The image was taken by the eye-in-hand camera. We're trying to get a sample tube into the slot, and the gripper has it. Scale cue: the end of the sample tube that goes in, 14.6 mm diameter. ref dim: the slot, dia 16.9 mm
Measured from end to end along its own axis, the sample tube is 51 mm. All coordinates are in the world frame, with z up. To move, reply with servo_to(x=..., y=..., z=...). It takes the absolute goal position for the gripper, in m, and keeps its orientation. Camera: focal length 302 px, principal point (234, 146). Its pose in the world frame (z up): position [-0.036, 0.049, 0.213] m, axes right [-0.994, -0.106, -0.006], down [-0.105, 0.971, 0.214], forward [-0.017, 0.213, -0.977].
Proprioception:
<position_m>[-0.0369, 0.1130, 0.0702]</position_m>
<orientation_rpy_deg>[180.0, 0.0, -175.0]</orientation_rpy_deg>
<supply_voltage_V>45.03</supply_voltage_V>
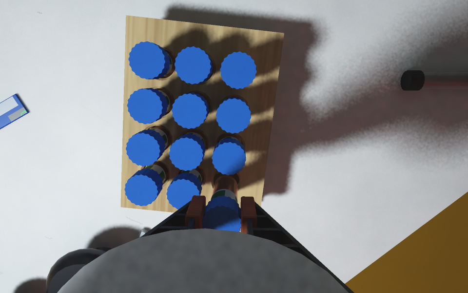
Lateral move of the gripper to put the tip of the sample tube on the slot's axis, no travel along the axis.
servo_to(x=-0.0369, y=0.1121, z=0.0702)

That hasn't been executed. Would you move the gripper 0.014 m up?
servo_to(x=-0.0369, y=0.1130, z=0.0842)
